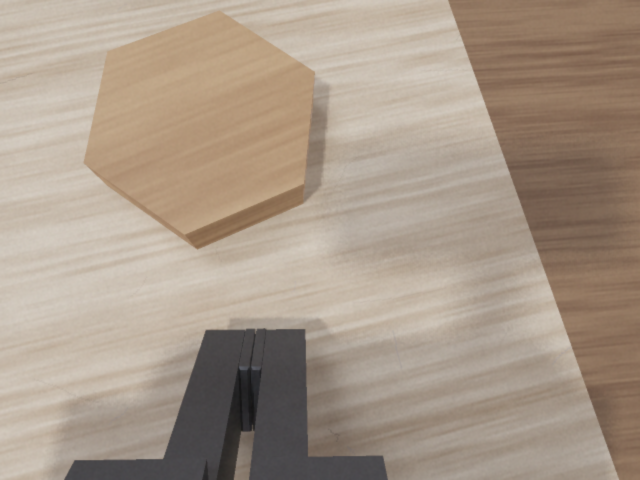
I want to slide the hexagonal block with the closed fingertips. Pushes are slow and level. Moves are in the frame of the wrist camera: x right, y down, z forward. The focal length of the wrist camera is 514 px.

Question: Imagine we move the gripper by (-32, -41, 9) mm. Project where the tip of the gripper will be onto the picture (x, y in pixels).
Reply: (137, 191)

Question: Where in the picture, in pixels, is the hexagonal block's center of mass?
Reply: (208, 129)

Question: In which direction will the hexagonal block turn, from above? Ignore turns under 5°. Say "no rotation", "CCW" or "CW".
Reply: CW

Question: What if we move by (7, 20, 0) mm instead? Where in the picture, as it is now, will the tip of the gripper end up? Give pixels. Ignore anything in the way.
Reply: (287, 440)

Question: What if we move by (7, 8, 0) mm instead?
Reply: (287, 391)

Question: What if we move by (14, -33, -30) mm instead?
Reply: (314, 213)
